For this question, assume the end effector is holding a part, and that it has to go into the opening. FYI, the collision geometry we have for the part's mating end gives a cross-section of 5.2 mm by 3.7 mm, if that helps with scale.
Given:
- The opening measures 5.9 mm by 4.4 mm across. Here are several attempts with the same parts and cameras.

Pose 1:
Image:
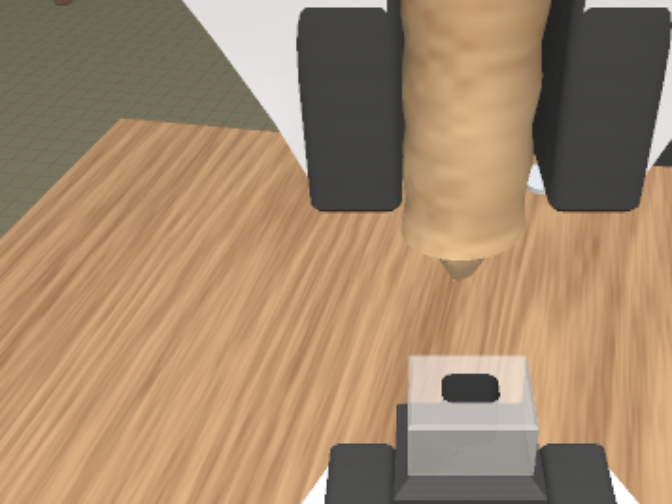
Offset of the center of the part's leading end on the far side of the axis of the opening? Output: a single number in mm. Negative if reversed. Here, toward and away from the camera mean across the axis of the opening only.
6.3

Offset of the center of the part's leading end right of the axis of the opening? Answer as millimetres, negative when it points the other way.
-1.5

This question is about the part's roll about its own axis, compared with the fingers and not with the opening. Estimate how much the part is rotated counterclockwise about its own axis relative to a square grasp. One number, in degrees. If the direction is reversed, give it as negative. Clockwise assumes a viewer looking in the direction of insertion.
32

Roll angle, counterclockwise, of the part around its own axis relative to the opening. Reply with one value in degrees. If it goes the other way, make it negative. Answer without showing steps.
32
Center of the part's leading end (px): (460, 274)

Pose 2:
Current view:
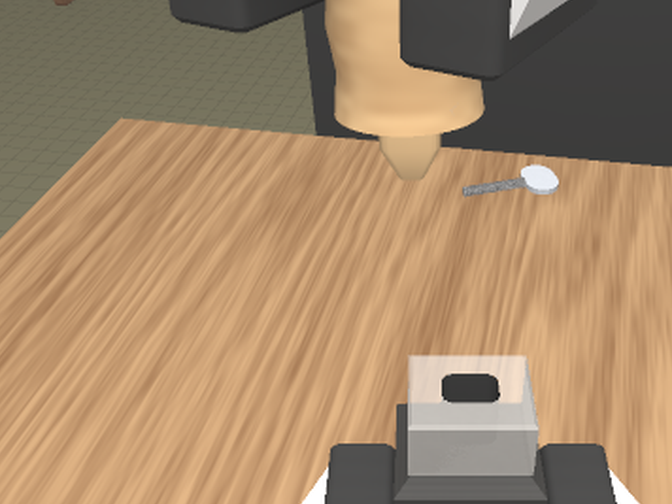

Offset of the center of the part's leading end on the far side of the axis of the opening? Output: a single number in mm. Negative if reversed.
2.5

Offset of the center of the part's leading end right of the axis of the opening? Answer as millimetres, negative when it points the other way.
-6.0

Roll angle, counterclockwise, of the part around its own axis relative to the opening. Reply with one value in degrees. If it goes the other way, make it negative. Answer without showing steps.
-2
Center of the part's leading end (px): (412, 176)

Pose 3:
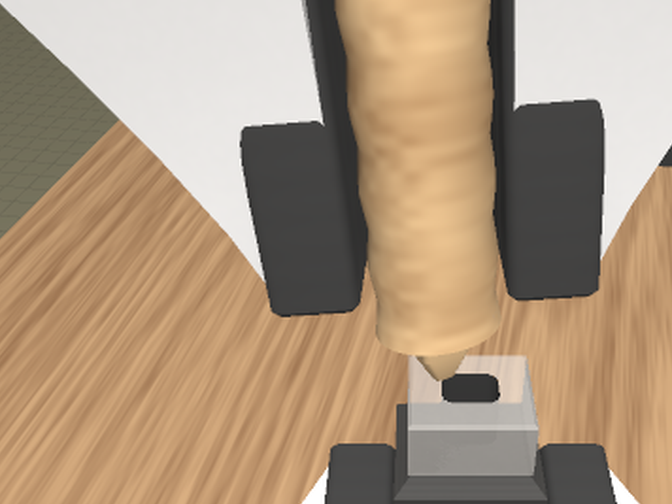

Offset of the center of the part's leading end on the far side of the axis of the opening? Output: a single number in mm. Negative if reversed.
-1.0

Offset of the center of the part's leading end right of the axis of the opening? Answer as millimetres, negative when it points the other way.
-2.9

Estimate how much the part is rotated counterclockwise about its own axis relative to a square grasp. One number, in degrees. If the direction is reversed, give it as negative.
30

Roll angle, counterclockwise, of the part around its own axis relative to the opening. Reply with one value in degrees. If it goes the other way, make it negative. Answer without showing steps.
30
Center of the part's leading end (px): (442, 375)

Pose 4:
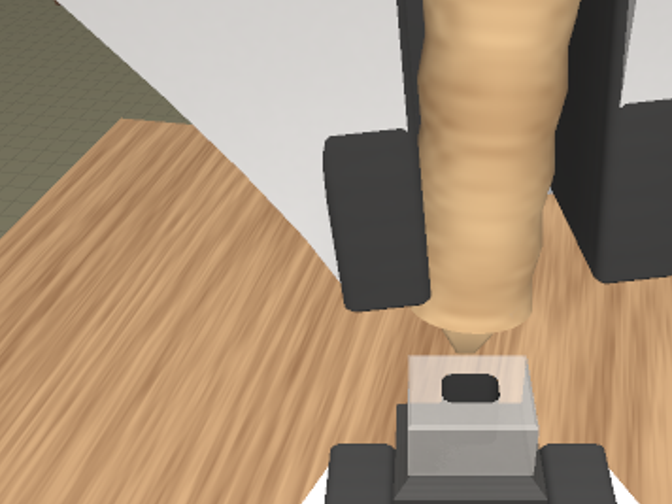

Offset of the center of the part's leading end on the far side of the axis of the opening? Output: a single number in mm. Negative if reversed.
2.7

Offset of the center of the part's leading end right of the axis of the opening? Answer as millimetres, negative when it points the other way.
-0.7

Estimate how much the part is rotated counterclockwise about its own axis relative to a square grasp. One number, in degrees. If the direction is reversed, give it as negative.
-6

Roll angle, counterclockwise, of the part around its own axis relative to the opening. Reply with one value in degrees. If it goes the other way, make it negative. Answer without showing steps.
-1
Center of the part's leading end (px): (465, 349)
